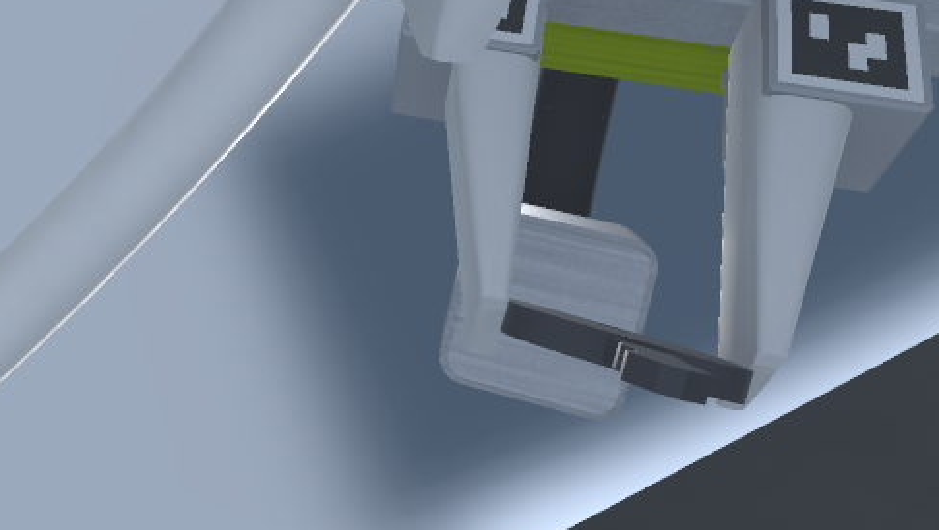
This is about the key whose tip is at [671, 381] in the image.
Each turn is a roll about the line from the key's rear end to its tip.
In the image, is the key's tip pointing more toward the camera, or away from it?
toward
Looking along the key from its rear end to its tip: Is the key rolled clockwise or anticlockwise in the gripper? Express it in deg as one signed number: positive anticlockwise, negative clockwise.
+4.5
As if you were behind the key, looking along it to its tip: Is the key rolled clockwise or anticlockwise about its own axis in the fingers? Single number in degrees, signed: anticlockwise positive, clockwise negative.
+4.5
